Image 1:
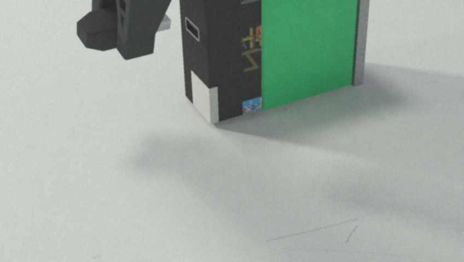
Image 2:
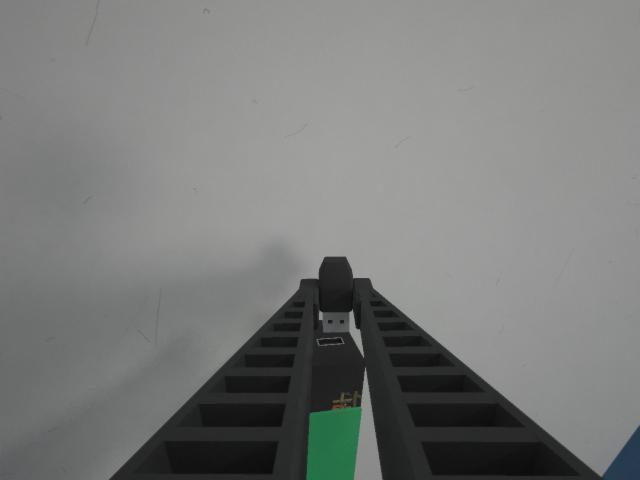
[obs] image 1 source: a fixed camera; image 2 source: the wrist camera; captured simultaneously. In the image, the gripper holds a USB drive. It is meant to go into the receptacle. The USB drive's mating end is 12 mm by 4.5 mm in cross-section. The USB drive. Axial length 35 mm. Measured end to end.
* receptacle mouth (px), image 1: (192, 29)
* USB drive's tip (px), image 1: (163, 15)
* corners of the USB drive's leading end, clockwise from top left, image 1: (157, 2), (171, 20), (170, 29), (156, 12)
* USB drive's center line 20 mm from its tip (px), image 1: (117, 26)
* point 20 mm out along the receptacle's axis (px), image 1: (146, 40)
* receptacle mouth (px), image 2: (330, 341)
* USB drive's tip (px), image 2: (336, 329)
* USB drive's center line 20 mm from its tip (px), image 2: (335, 290)
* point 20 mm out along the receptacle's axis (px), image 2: (333, 304)
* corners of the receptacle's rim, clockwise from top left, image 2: (317, 339), (340, 338), (343, 343), (319, 345)
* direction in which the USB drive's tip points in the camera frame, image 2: [0.02, 0.95, 0.31]
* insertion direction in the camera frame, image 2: [-0.06, 0.97, 0.24]
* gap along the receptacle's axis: 12 mm
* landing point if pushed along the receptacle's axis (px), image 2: (334, 352)
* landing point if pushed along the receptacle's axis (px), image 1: (191, 9)
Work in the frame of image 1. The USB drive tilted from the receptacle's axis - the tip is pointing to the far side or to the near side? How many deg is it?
far side, 6°
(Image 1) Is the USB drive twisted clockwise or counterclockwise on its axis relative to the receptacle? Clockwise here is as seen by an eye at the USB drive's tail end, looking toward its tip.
clockwise
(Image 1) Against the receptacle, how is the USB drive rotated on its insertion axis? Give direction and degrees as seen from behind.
Clockwise 13°
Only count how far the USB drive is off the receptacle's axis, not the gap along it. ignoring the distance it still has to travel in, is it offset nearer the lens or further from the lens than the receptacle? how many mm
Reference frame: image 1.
nearer the lens, 5 mm
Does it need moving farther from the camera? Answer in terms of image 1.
Yes.
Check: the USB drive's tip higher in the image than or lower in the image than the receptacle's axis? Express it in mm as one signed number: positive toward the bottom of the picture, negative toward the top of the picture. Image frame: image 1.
-8
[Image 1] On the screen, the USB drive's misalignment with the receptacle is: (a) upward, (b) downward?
(a) upward
